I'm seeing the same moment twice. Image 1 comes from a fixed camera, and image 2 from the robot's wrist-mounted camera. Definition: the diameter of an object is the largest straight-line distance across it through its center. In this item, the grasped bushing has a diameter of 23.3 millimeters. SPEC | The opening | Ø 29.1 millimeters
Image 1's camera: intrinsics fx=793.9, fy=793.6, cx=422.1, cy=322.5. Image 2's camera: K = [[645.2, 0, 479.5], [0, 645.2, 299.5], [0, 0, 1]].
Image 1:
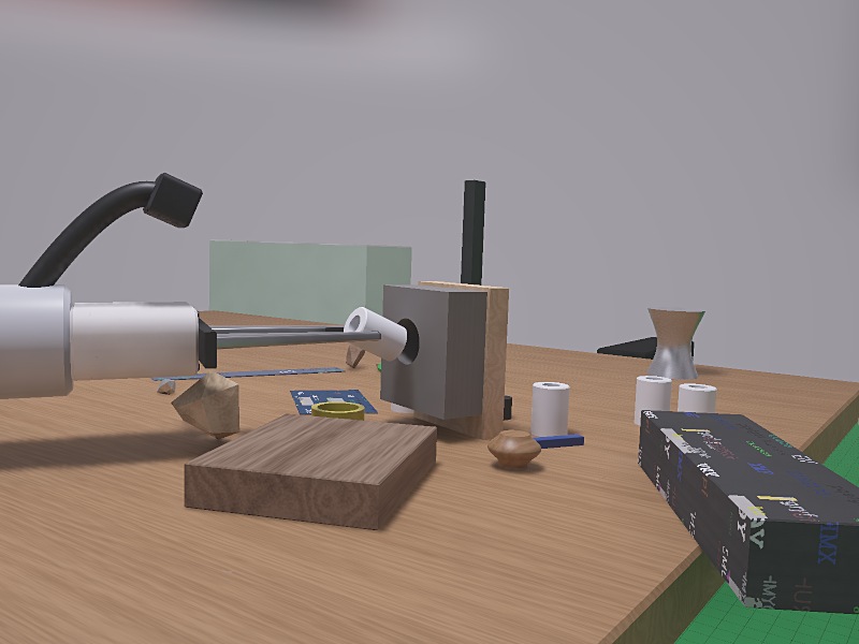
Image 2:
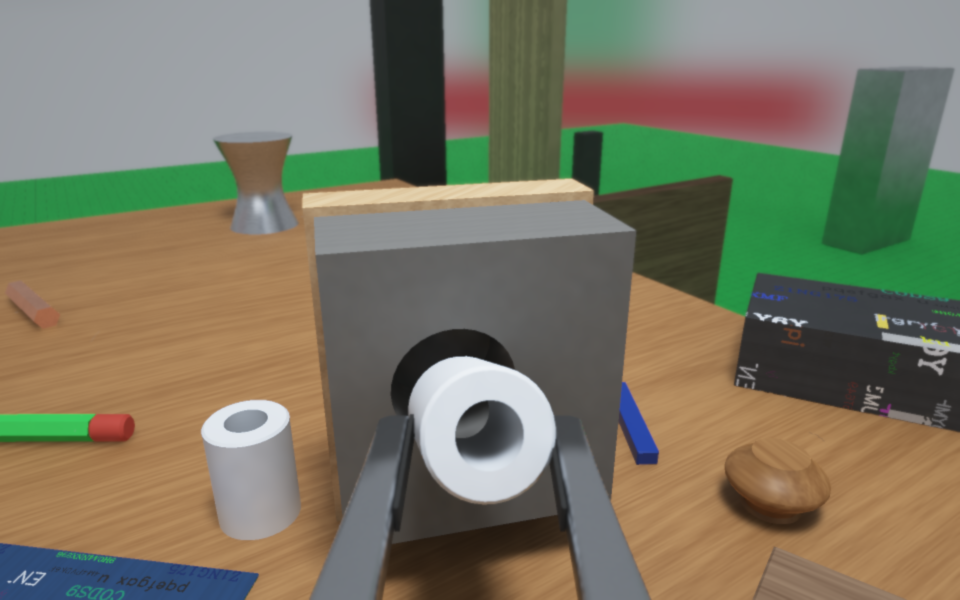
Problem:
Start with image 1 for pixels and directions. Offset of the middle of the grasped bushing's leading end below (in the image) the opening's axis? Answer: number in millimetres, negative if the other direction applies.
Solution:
1
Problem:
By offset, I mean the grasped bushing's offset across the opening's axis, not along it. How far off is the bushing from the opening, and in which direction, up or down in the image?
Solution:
1 mm down
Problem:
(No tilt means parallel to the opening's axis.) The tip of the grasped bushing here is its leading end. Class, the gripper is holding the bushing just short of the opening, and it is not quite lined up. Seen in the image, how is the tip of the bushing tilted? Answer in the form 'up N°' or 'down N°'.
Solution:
down 24°
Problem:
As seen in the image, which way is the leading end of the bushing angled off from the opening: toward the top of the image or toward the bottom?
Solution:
bottom
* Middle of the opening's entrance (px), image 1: [405, 341]
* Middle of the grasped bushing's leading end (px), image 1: [395, 343]
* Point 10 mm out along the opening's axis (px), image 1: [392, 342]
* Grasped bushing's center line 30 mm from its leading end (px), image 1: [356, 325]
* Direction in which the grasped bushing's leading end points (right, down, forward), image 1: [0.75, 0.38, 0.54]
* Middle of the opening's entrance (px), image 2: [454, 387]
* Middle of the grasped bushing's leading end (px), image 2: [462, 410]
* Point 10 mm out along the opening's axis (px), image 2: [464, 410]
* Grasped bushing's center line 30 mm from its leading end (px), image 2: [487, 433]
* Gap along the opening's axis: 8 mm
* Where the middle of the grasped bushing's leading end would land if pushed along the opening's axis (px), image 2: [454, 391]
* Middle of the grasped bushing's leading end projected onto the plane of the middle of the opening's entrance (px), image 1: [405, 343]
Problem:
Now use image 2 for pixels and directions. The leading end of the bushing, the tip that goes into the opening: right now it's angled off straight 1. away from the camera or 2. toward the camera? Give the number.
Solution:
1
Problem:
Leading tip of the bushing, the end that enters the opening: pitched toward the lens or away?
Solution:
Away
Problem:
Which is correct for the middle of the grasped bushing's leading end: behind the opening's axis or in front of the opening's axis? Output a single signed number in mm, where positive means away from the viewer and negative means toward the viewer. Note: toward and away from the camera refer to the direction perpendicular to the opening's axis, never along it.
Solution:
1
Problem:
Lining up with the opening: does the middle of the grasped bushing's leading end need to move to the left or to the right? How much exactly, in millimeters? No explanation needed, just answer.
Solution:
0 mm
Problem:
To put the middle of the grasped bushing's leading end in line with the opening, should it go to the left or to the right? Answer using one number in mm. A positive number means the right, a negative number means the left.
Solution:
0
